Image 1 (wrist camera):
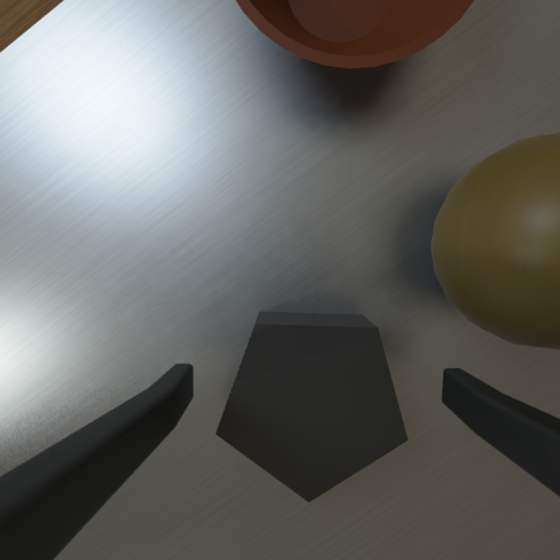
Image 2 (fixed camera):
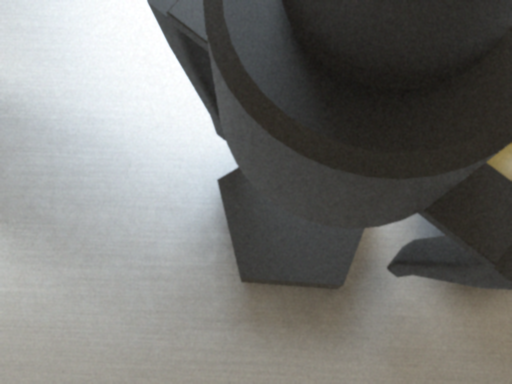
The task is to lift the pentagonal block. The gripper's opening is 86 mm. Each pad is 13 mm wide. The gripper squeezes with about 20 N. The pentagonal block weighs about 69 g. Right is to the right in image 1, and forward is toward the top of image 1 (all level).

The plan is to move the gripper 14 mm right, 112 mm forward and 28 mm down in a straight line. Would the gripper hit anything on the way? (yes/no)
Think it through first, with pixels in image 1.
Path of the gripper's tip: [317, 384] to [348, 83]
Height above the table: 28 mm to 0 mm
After 16 mm, a finger hits the ball at [483, 329].
Answer: yes
